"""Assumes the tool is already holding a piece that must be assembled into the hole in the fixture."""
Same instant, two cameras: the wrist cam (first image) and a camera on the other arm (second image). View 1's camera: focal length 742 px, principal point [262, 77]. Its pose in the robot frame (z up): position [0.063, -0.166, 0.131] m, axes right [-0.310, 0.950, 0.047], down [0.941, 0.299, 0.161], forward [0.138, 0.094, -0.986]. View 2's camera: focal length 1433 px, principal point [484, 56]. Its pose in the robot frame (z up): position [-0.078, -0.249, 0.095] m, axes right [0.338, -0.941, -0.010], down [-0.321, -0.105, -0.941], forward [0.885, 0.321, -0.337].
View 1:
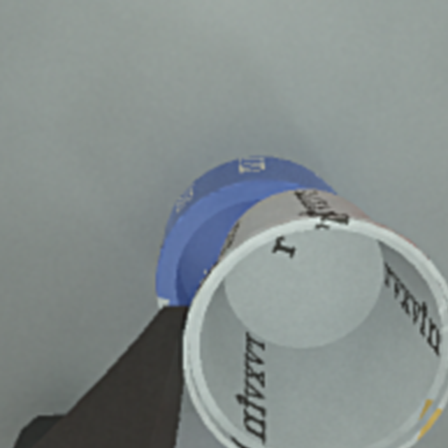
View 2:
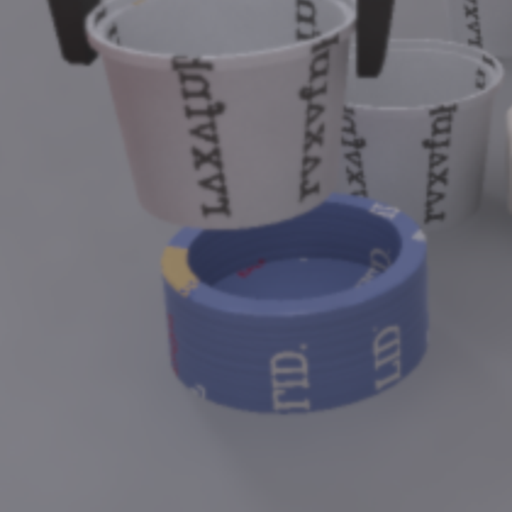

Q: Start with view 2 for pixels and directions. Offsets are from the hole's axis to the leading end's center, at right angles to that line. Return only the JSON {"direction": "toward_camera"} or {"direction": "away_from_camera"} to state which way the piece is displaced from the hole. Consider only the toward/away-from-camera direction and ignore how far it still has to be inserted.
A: {"direction": "toward_camera"}
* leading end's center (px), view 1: [303, 271]
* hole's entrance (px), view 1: [262, 283]
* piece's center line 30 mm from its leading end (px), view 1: [322, 348]
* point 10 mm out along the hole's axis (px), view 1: [265, 304]
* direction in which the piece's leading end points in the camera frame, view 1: [-0.05, -0.15, 0.99]
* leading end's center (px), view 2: [238, 184]
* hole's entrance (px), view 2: [295, 247]
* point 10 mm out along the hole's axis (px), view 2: [292, 197]
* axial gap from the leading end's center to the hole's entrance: 17.4 mm
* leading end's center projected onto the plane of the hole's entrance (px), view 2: [245, 274]
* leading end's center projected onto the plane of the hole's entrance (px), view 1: [295, 238]
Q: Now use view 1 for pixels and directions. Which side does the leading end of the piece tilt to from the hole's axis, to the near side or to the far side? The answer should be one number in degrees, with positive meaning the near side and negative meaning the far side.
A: 0
